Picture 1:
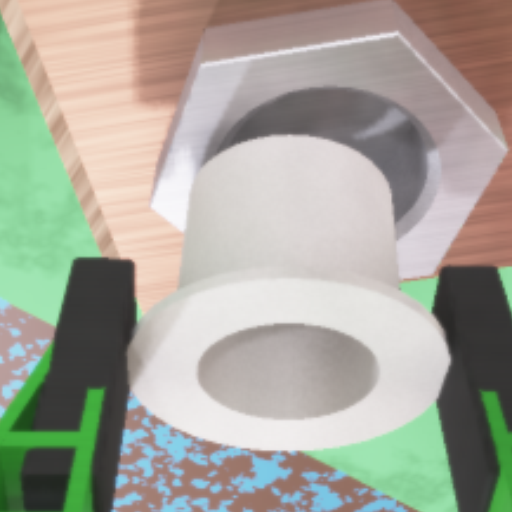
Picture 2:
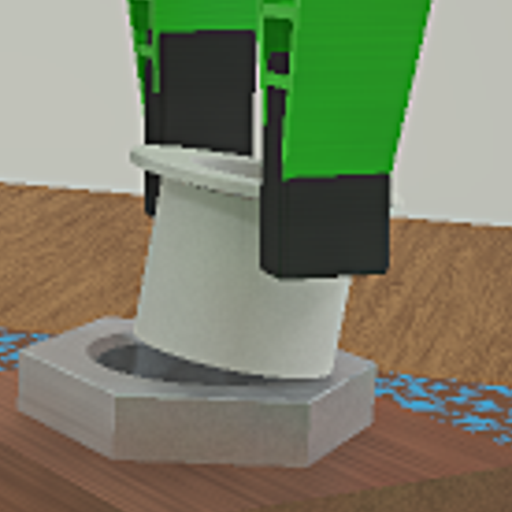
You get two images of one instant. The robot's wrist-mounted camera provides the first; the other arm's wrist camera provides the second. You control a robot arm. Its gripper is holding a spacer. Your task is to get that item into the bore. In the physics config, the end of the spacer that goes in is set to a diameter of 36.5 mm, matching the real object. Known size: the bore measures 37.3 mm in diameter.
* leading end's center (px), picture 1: [290, 205]
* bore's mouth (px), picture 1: [326, 179]
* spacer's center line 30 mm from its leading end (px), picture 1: [288, 358]
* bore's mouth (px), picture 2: [197, 355]
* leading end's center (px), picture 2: [232, 349]
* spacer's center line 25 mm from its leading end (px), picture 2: [258, 215]
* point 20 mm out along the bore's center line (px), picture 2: [203, 249]
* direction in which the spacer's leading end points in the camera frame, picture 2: [-0.17, 0.97, 0.15]
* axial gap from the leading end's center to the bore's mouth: 0.27 cm
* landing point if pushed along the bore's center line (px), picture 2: [231, 363]
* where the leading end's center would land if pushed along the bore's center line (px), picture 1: [290, 195]
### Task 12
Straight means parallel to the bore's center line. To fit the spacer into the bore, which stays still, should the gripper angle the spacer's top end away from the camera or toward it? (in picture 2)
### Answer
Angle the top end 2 degrees toward the camera.
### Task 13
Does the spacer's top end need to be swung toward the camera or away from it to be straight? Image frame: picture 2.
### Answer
The top end needs to be swung toward the camera.
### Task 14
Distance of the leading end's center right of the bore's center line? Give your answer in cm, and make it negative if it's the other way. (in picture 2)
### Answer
+0.62
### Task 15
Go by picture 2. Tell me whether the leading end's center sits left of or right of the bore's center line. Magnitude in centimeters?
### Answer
right, 0.62 cm
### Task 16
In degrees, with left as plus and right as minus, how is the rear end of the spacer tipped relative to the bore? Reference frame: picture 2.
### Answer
-8°
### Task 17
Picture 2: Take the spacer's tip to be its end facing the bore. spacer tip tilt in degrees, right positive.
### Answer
-8
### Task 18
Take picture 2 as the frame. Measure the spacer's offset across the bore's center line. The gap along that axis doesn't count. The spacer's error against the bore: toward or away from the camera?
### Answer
Toward
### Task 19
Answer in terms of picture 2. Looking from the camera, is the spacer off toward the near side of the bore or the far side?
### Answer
Near side
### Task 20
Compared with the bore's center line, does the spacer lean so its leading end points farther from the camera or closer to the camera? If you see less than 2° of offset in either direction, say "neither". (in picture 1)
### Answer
closer
